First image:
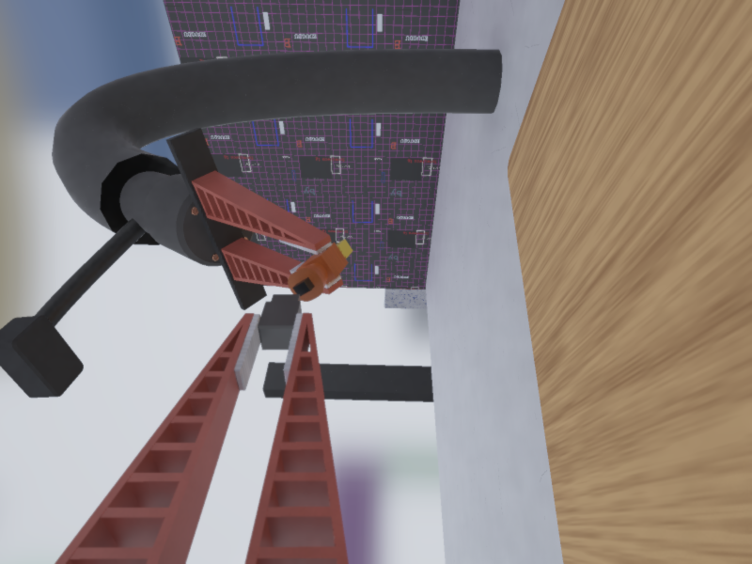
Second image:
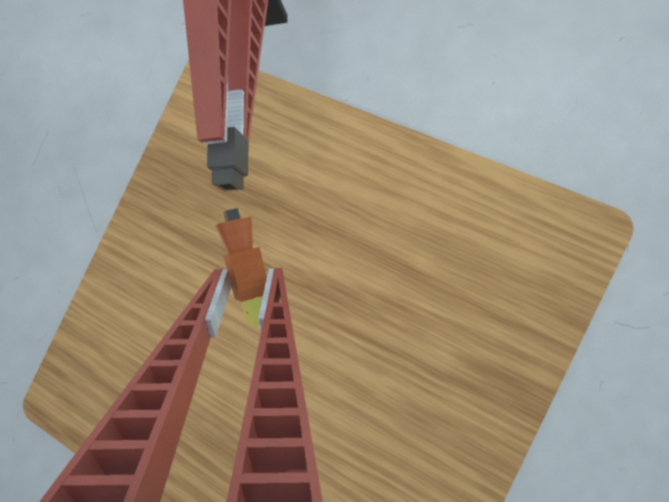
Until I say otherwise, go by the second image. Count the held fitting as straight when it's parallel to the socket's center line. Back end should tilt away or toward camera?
toward
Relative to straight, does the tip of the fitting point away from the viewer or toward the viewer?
toward
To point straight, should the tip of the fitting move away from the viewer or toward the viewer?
away
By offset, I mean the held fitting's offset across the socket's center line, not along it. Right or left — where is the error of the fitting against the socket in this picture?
Right
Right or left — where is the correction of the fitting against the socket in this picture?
Left
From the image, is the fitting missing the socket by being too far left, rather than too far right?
No
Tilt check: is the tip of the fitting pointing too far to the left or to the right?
left
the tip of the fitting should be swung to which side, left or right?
right
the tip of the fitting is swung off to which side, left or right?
left
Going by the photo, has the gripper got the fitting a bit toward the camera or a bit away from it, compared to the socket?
A bit away from the camera, 5 mm.
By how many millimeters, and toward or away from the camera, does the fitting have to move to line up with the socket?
5 mm toward the camera.
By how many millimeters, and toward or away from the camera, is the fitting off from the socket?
5 mm away from the camera.
